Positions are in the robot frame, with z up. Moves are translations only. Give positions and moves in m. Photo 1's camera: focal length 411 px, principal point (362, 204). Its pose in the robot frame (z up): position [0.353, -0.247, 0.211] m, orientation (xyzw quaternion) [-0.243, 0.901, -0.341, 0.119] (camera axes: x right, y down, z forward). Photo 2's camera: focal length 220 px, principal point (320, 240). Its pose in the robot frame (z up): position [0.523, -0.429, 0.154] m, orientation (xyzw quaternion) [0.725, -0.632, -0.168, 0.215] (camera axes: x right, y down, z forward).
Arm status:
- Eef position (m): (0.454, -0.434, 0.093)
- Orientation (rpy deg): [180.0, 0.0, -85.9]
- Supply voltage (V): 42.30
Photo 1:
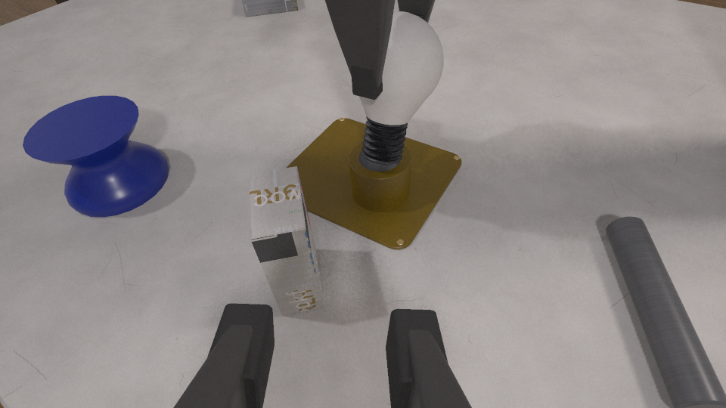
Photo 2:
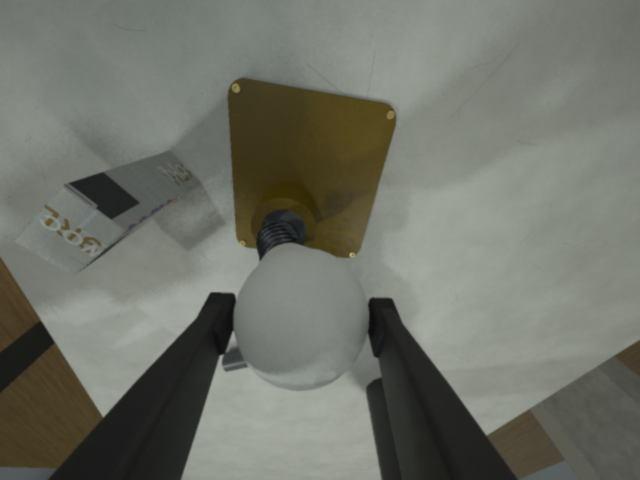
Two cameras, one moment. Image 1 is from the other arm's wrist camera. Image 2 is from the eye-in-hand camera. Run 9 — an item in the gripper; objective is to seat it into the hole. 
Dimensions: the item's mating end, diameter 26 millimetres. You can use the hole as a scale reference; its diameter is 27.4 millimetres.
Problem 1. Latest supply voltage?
42.30 V
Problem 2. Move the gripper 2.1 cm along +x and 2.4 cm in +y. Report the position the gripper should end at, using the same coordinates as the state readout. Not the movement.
(0.475, -0.410, 0.093)
